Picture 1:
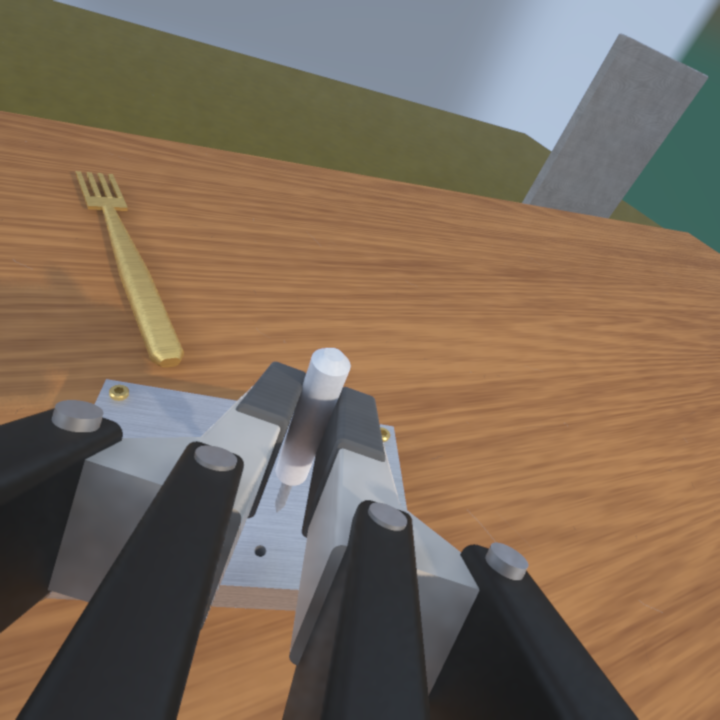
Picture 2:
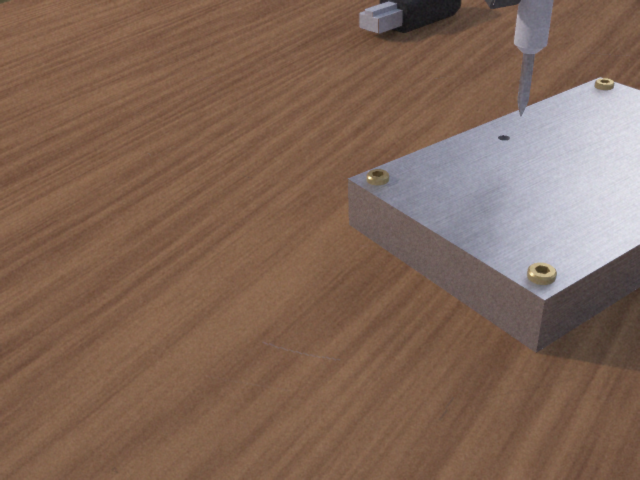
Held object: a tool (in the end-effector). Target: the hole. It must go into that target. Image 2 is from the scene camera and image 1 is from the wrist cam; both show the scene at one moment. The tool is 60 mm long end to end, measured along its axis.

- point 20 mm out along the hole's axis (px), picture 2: [511, 69]
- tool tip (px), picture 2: [520, 116]
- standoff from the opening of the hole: 9.6 mm
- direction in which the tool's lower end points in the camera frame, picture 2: [0.03, 0.84, 0.55]
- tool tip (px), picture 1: [276, 512]
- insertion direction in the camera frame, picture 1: [-0.32, 0.72, 0.62]
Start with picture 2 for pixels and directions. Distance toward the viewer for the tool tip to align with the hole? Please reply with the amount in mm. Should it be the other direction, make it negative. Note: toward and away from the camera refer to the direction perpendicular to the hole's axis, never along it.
-6.0
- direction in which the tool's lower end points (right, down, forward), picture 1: [-0.30, 0.72, 0.63]
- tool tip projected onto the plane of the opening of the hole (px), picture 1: [270, 529]
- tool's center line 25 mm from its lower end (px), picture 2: [533, 21]
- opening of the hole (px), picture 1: [260, 551]
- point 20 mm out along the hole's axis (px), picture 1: [275, 513]
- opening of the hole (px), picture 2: [504, 137]
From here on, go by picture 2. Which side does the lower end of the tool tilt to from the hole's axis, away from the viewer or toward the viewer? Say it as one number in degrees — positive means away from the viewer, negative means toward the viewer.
-1
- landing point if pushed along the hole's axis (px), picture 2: [517, 148]
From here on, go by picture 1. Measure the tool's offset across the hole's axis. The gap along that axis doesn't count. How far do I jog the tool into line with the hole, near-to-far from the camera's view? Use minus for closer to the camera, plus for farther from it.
-7.1 mm
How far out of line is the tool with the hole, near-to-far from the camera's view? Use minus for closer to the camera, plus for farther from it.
+7.1 mm
